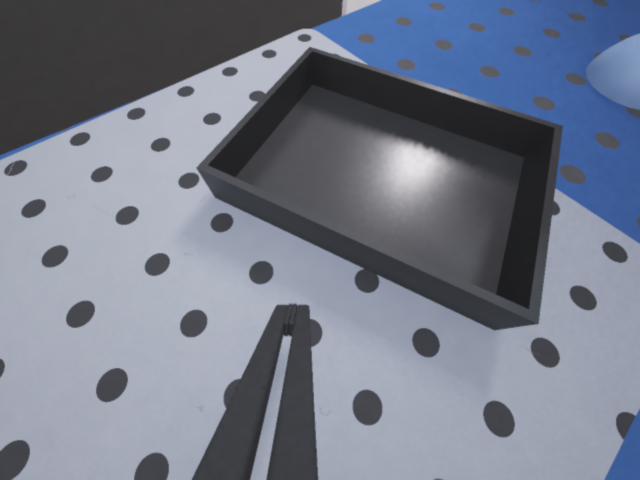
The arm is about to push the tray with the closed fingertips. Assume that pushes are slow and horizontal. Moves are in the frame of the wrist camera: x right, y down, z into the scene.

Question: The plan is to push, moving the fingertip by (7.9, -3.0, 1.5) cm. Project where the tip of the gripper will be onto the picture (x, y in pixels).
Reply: (456, 240)

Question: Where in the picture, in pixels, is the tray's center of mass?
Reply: (382, 169)

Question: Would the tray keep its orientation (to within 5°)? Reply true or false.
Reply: false

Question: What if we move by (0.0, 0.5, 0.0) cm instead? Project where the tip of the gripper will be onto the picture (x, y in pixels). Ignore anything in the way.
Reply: (292, 320)

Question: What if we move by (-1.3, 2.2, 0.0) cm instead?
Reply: (261, 360)

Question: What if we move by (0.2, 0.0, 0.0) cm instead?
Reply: (297, 309)

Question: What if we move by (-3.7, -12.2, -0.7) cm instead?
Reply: (199, 9)
